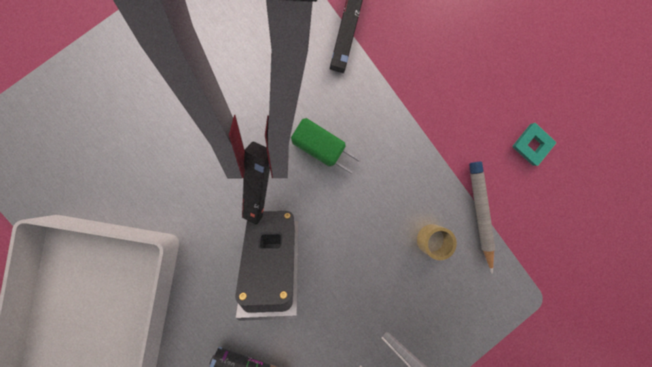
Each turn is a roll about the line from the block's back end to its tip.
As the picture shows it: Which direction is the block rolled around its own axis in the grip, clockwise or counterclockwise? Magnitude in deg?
clockwise, 23 degrees

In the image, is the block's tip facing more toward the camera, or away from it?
away

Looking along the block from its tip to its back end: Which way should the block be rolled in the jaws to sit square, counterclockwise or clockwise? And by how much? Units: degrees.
clockwise, 23 degrees
